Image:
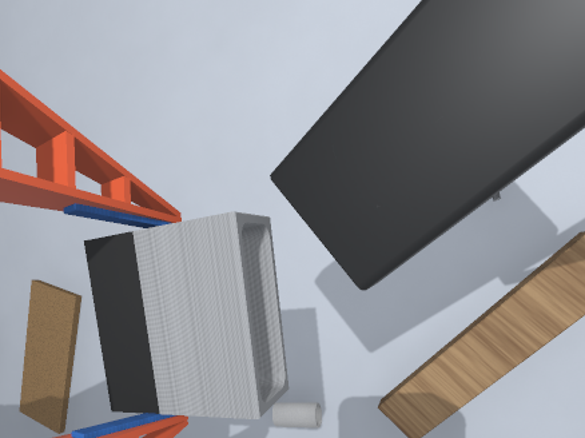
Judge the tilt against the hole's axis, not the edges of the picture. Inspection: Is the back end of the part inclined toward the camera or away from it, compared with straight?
The back end is inclined 12° toward the camera.

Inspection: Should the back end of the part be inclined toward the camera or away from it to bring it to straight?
The back end should be inclined 12° away from the camera.

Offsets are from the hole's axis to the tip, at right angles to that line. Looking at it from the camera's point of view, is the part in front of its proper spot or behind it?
behind

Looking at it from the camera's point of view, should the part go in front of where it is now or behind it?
front

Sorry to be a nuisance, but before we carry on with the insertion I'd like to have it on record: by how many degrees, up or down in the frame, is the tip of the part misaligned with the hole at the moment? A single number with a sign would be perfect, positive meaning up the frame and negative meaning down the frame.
-32°

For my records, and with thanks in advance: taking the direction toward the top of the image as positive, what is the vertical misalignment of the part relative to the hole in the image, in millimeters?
+21.9 mm

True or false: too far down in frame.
False

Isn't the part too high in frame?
Yes
